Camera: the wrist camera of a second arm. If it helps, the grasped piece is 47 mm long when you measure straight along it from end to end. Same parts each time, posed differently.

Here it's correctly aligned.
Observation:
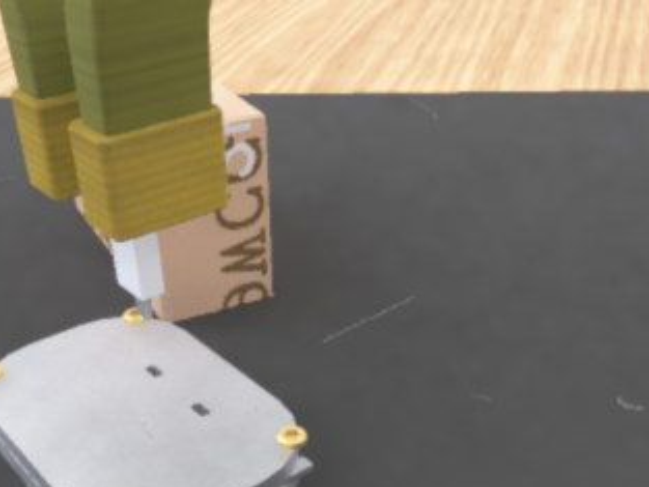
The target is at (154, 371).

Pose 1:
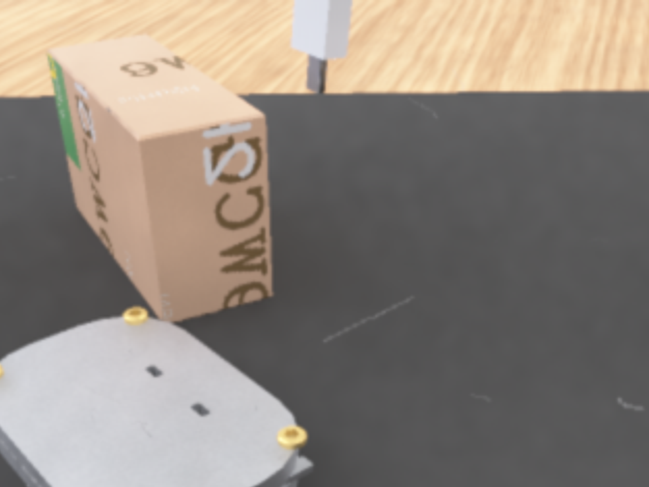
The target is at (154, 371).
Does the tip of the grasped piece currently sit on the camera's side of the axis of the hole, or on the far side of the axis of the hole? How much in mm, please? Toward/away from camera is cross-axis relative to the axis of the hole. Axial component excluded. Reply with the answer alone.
Far side, 8.3 mm
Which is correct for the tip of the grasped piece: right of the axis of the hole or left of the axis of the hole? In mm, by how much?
Right, 32.9 mm
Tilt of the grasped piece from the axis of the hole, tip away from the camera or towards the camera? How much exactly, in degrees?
Towards, 1 degree

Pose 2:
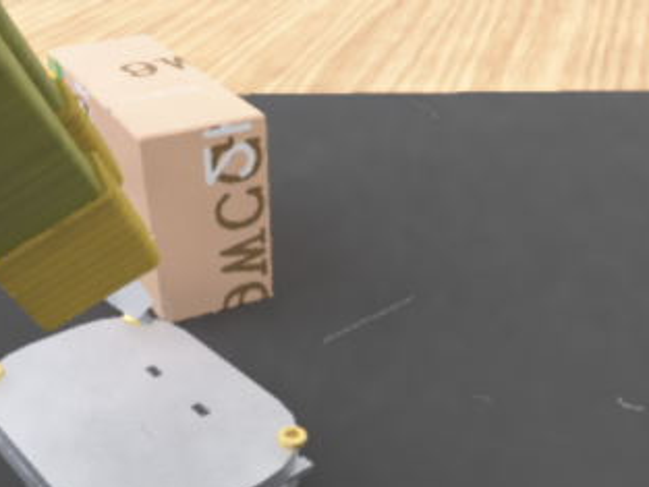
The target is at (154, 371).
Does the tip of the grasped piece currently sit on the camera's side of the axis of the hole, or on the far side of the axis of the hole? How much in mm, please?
Camera's side, 1.3 mm
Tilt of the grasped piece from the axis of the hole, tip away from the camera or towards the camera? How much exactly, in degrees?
Away, 18 degrees

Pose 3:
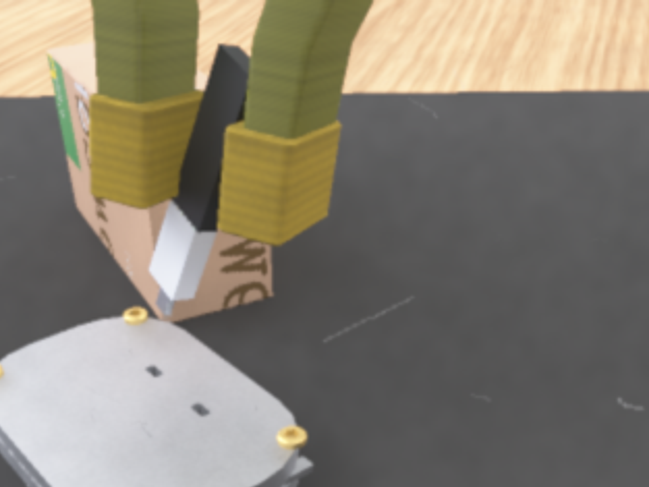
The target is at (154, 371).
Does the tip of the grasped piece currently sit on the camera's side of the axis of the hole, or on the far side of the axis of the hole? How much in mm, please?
Far side, 1.5 mm
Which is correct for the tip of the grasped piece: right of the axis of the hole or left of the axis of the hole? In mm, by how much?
Right, 3.4 mm
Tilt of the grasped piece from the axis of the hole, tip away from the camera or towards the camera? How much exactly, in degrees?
Away, 10 degrees

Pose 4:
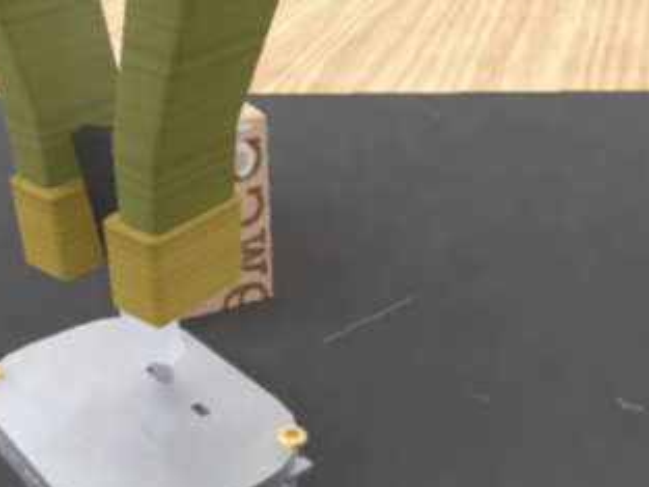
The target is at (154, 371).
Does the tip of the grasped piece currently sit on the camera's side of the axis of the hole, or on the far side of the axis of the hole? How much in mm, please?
Camera's side, 4.0 mm
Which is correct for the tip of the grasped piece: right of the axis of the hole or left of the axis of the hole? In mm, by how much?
Right, 1.9 mm
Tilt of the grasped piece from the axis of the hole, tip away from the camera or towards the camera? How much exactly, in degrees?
Away, 1 degree
